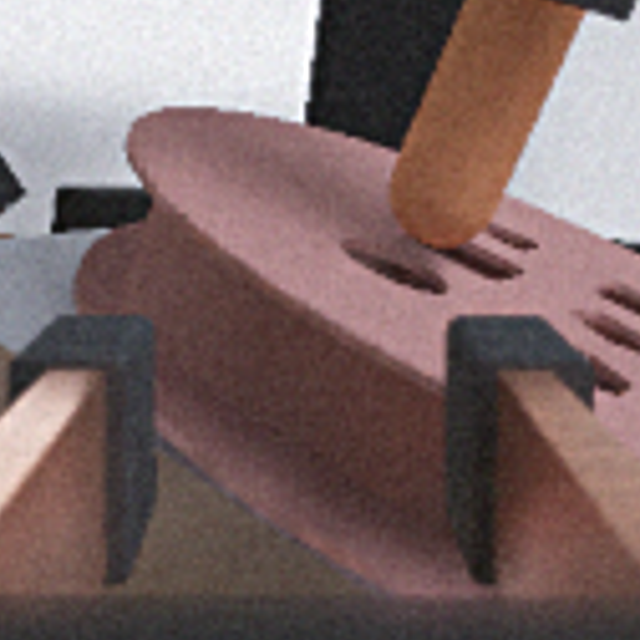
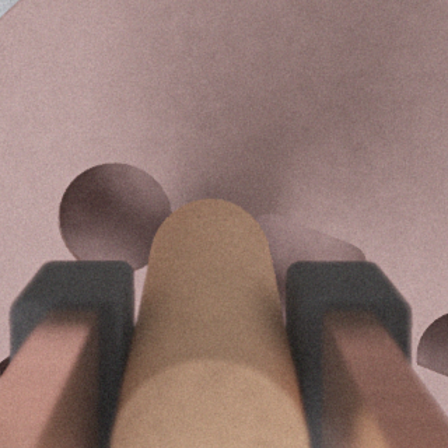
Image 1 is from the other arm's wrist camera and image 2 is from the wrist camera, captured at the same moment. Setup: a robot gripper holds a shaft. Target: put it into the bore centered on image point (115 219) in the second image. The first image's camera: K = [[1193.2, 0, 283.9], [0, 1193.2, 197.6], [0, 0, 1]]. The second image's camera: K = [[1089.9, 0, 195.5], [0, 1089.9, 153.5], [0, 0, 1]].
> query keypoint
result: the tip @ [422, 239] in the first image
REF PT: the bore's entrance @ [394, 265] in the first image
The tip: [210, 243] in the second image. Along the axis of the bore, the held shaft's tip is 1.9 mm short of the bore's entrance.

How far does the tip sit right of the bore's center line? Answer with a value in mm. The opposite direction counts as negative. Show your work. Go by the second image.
Tip at [210, 243], bore at [115, 219]
Gap along the axis ≈ 1.9 mm
Pushed straight in, it lands at [210, 240]
Its miss has a component of 95.1 px right
Scale that way ≈ 6.52 px/mm
Offset = 95.1 / 6.52 = 14.6 mm
Final answer: 14.6
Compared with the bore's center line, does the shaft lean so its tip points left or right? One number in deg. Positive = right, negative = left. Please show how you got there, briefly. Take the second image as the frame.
Tip at [210, 243]
50 mm back along its center line: [210, 364]
If it were straight, that would be at [210, 364]
The difference has a component of 0.0 px left
At about 9.38 px/mm, that's 0.0 / 9.38 = 0.0 mm
Its tail end leans asin(0.0 / 50) = 0° that way
Final answer: 0
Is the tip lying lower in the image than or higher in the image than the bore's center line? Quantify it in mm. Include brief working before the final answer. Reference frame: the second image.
Tip at [210, 243], bore at [115, 219]
Gap along the axis ≈ 1.9 mm
Pushed straight in, it lands at [210, 240]
Its miss has a component of 20.8 px down in the image
Scale that way ≈ 6.34 px/mm
Offset = 20.8 / 6.34 = 3.3 mm
Final answer: lower, 3.3 mm
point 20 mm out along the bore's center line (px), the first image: [449, 140]
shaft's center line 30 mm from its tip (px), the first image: [500, 63]
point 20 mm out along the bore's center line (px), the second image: [102, 254]
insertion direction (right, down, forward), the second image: [0.01, -0.18, 0.98]
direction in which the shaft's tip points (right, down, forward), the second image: [0.01, -0.18, 0.98]
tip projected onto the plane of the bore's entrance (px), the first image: [417, 250]
